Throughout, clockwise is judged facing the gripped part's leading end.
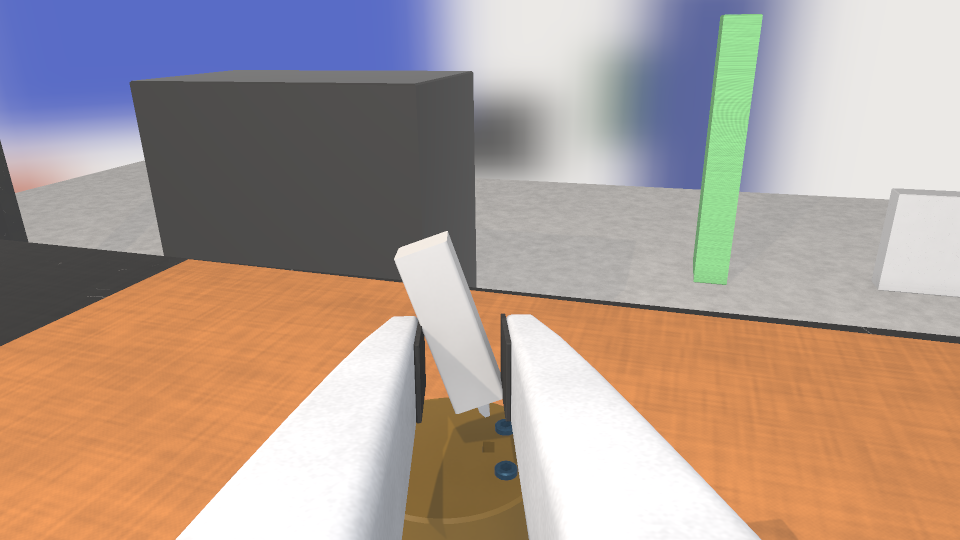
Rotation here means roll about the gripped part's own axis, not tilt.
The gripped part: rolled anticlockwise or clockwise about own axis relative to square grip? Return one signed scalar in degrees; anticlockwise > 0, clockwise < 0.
0
